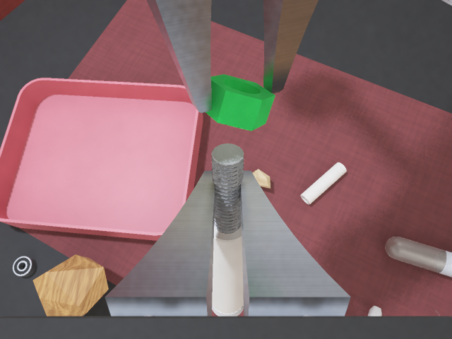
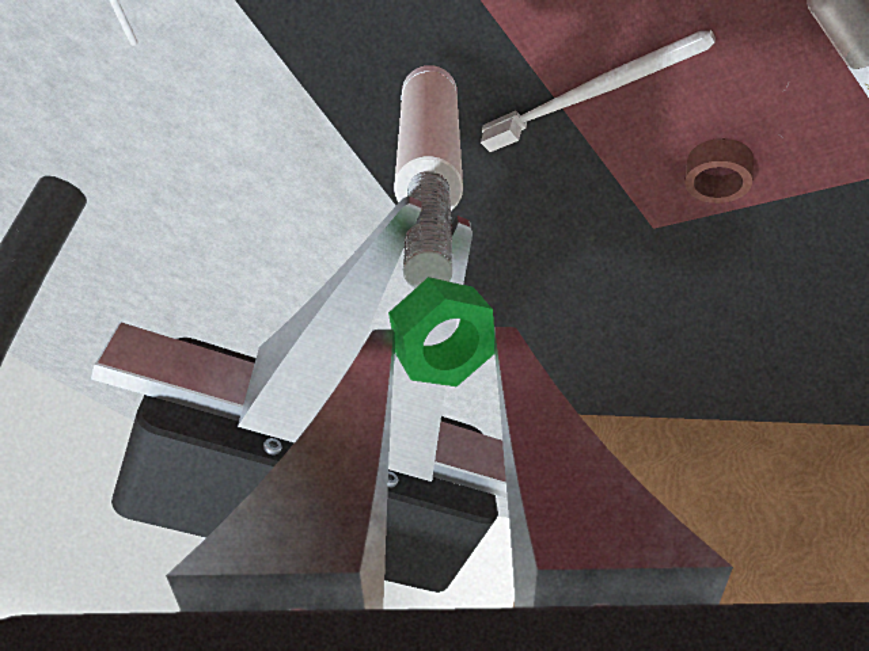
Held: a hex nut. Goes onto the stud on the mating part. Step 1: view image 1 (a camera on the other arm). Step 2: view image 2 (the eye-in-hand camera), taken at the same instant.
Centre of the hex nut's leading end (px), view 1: (233, 116)
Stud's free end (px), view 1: (227, 153)
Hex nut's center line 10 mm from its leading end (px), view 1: (241, 86)
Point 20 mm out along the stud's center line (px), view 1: (227, 105)
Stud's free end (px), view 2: (428, 272)
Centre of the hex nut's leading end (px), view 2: (434, 320)
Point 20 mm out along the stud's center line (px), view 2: (427, 327)
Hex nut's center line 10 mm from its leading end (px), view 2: (451, 344)
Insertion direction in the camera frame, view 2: [-0.01, -0.64, 0.77]
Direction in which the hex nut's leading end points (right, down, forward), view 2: [-0.35, -0.50, 0.79]
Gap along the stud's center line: 16.2 mm
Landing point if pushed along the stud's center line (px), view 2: (433, 277)
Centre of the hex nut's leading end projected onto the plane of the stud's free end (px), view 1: (232, 154)

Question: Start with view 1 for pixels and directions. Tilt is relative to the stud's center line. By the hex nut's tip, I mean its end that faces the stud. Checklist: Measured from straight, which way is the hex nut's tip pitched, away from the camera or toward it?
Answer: The tip is pitched 15.5° toward the camera.

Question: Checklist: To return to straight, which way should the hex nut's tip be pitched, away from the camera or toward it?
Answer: The tip should be pitched 15.5° away from the camera.

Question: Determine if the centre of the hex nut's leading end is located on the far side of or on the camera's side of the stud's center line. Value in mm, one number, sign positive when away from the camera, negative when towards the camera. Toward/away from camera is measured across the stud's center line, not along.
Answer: -0.6

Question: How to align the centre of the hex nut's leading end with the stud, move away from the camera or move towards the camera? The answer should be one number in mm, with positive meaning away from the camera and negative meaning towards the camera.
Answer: 0.6

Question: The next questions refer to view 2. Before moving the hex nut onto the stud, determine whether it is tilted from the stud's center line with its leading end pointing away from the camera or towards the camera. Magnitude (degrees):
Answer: Away, 7.7 degrees

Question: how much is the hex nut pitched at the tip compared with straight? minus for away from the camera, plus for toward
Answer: -7.7°
